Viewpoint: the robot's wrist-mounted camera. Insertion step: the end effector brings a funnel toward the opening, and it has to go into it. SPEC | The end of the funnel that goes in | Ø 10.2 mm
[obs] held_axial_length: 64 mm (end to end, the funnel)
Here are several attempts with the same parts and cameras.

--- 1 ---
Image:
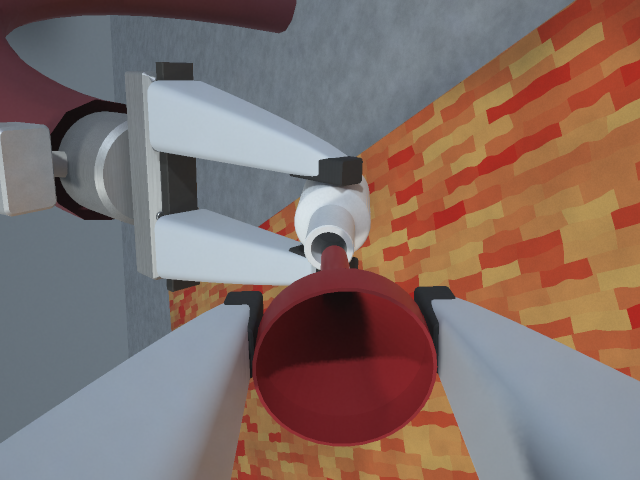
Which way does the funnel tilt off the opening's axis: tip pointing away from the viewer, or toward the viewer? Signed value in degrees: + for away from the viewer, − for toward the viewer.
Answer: +1

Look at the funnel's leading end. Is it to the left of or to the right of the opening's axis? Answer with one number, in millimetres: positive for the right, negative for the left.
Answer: +2

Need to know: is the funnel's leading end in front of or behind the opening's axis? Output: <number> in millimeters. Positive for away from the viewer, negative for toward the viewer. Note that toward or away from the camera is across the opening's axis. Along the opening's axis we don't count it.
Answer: -1

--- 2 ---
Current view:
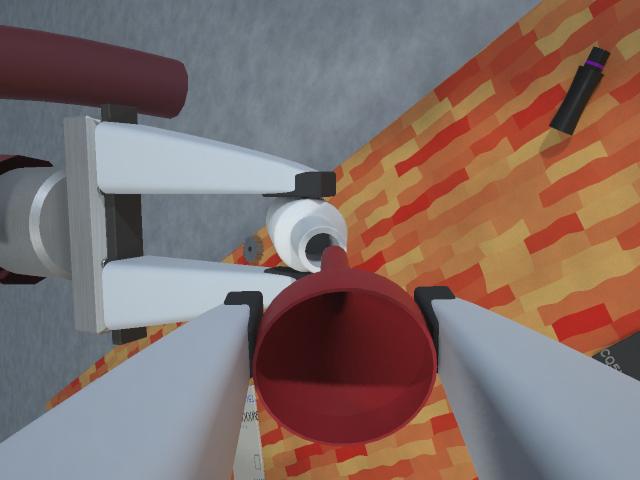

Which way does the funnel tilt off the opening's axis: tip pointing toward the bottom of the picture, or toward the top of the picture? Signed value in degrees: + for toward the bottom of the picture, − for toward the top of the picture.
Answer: -10

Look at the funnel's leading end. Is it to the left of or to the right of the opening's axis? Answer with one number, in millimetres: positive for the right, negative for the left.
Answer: +1

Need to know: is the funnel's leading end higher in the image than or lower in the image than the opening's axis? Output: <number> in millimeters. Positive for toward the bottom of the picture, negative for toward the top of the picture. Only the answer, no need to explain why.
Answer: 0

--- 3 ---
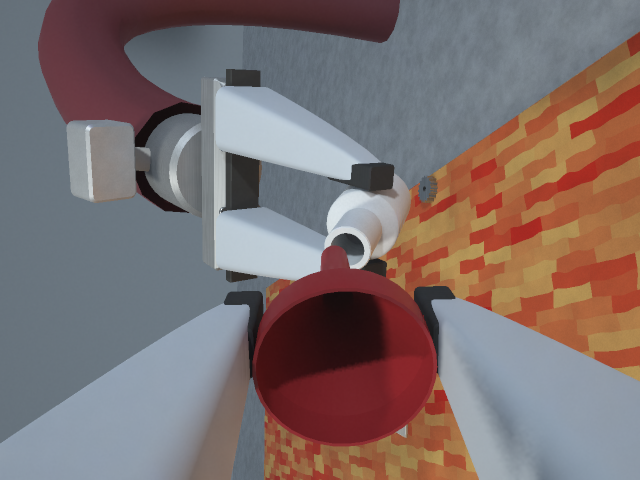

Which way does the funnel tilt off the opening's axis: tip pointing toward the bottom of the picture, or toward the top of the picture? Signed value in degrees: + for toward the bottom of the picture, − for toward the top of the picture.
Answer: 0

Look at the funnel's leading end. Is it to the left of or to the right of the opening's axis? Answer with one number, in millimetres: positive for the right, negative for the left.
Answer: 0

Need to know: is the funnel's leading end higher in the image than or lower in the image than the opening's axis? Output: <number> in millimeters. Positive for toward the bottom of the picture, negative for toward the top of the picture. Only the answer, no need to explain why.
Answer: -4
